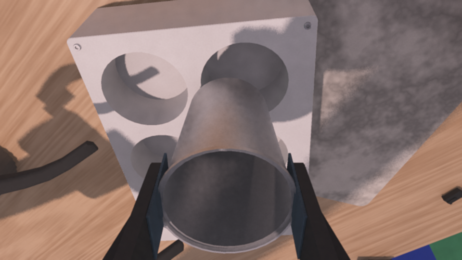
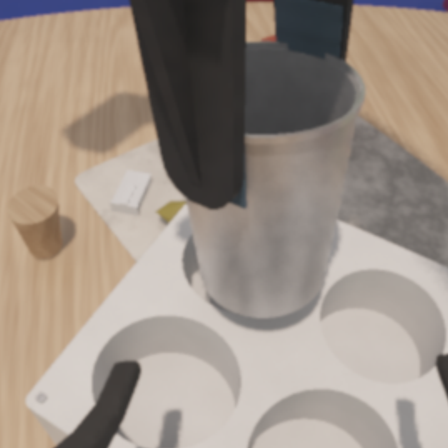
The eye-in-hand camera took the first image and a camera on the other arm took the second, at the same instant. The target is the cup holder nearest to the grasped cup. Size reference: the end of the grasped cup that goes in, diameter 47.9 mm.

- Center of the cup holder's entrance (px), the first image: (244, 83)
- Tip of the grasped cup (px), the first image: (228, 113)
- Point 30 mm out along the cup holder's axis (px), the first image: (245, 111)
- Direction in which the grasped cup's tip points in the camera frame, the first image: [0.00, -0.53, 0.85]
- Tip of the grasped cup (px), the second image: (263, 267)
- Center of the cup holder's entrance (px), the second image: (246, 260)
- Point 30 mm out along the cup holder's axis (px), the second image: (252, 211)
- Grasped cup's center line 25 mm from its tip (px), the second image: (263, 220)
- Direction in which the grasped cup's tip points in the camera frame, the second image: [0.06, 0.72, 0.69]
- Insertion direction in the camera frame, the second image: [-0.04, 0.66, 0.75]
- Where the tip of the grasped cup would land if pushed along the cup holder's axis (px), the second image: (259, 289)
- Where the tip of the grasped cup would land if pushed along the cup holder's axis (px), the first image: (228, 100)
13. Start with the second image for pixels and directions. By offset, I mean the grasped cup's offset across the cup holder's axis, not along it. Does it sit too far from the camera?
No.
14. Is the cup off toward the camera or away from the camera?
toward the camera
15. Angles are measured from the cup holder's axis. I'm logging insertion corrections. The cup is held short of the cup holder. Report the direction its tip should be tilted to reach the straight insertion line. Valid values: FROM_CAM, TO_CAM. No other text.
FROM_CAM
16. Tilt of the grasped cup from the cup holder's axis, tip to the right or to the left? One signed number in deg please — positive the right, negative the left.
6
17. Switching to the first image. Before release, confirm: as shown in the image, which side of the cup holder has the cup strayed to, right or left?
Left
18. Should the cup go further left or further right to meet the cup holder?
right
